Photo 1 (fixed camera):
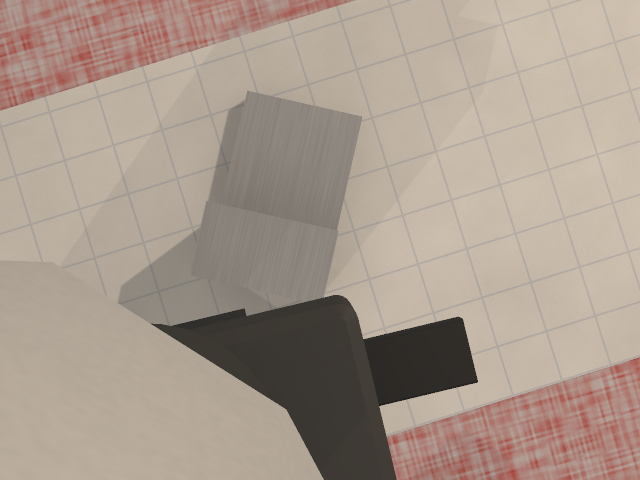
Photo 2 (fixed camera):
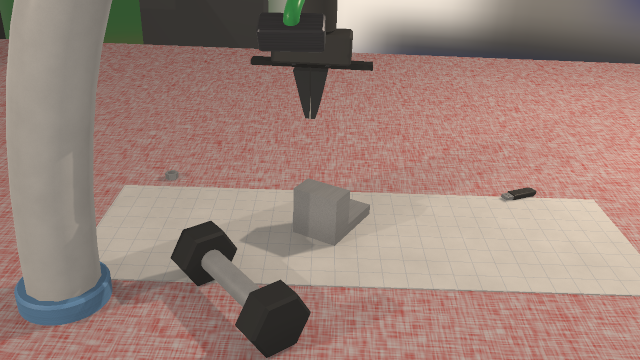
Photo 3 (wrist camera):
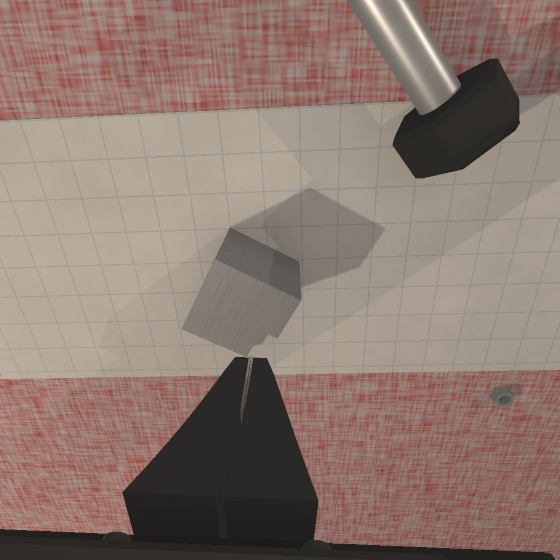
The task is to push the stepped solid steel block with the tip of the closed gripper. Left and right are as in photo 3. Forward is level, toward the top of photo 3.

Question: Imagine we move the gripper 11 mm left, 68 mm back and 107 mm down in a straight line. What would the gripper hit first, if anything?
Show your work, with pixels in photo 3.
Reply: Path of the gripper's tip: (251, 370) to (254, 343)
Height above the table: 162 mm to 55 mm
Nothing is in the way.
Answer: Nothing
